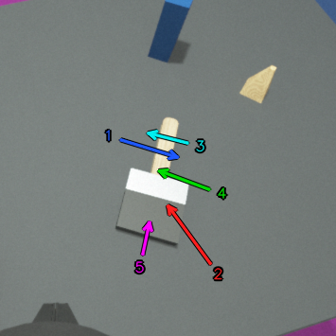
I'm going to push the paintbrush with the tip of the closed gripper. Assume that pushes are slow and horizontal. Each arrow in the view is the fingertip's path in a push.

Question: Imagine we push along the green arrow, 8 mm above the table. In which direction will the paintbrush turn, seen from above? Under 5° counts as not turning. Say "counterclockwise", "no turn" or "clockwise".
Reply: counterclockwise

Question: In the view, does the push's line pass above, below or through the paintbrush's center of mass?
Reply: Above it

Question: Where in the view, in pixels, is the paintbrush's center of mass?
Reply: [156, 187]

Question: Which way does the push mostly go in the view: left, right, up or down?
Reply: left

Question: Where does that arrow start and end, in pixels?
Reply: From [209, 189] to [159, 170]
